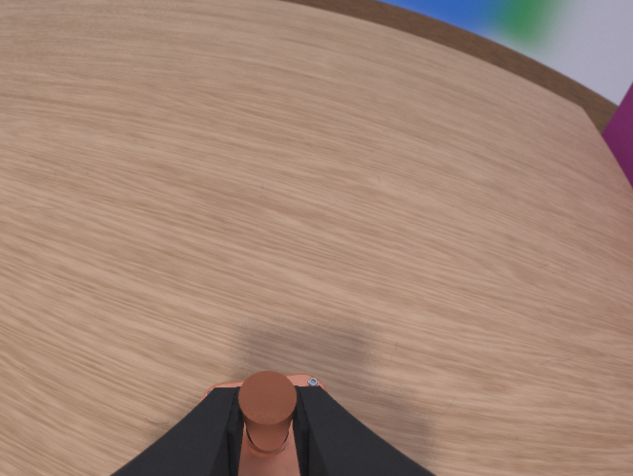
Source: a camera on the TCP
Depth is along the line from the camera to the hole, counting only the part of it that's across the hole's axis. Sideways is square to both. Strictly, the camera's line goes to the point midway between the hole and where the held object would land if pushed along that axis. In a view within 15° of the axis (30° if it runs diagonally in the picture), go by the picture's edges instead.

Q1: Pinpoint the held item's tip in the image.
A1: (268, 433)
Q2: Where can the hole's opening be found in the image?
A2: (267, 429)
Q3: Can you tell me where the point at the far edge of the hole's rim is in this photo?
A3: (276, 411)
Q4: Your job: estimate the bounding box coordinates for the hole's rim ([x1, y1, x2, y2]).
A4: [246, 409, 288, 450]
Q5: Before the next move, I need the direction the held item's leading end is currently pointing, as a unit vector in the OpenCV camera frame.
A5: [0.00, 0.63, 0.78]
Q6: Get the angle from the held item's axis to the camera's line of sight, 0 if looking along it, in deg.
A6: 14.1
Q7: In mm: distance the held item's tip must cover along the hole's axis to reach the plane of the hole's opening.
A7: 0.9 mm
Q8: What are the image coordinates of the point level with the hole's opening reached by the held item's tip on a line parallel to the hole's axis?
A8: (267, 434)
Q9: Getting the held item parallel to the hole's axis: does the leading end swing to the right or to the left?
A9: left
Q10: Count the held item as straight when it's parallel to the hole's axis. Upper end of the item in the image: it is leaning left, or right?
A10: left
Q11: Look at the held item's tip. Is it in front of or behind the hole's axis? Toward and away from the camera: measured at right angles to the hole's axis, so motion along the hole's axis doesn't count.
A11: in front
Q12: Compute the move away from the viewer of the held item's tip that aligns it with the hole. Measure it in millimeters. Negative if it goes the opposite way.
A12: +1.7
